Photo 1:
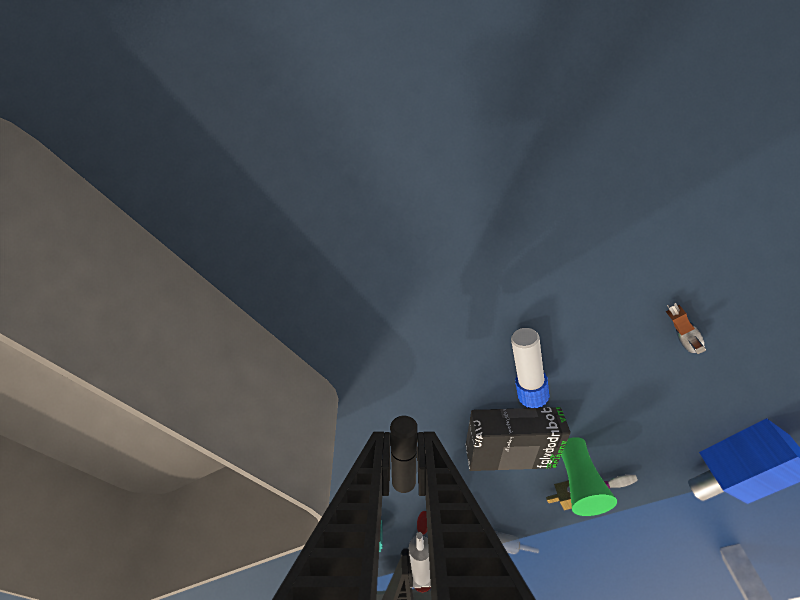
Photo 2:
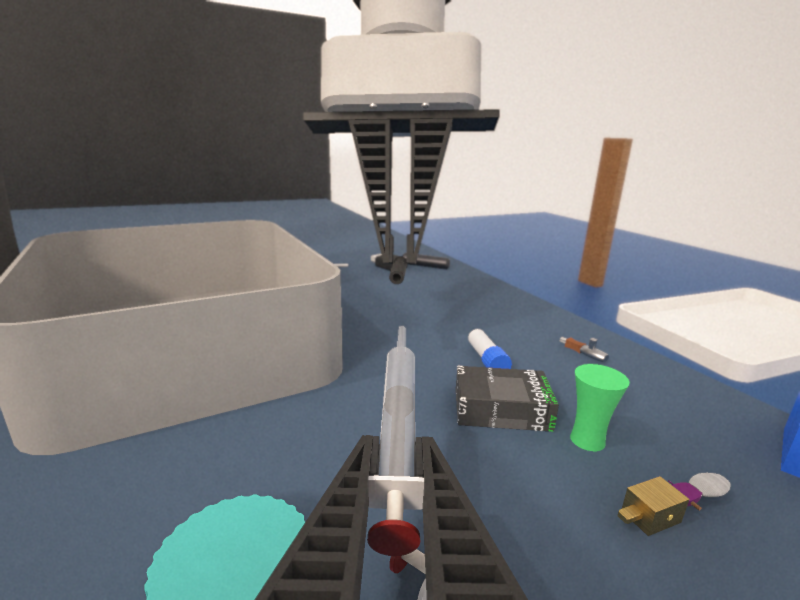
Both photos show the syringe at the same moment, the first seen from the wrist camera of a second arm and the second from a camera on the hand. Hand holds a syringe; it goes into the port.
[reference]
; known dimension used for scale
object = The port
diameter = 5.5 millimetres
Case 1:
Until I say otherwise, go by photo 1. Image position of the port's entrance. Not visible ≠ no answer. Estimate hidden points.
[403, 482]
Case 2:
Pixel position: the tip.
[419, 535]
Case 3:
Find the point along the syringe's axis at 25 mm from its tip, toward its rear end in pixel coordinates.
[420, 548]
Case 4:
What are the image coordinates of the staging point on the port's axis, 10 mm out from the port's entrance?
[403, 494]
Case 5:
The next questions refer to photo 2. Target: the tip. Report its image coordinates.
[402, 328]
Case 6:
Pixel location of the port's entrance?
[396, 277]
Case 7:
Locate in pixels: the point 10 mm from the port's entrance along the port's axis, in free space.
[395, 282]
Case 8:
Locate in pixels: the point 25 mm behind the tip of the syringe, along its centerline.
[400, 358]
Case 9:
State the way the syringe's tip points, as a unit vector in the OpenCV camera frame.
[0.02, -0.50, 0.87]
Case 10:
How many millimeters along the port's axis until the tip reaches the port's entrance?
64.3 mm
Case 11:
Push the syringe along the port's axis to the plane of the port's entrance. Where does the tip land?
[409, 288]
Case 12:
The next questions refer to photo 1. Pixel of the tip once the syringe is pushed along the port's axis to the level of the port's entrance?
[422, 465]
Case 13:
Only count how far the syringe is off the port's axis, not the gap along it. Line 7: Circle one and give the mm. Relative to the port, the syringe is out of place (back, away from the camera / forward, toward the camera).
Back, away from the camera, 7.7 mm
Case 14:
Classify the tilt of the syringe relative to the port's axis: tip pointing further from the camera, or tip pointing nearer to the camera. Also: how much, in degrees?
10° nearer
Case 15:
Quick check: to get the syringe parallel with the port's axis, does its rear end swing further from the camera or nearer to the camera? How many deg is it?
10° nearer
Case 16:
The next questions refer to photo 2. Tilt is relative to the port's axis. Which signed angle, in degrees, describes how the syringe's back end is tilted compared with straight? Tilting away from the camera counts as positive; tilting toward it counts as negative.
+9°
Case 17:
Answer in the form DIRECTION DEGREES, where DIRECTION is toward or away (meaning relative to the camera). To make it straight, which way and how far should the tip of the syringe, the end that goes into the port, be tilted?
away 9
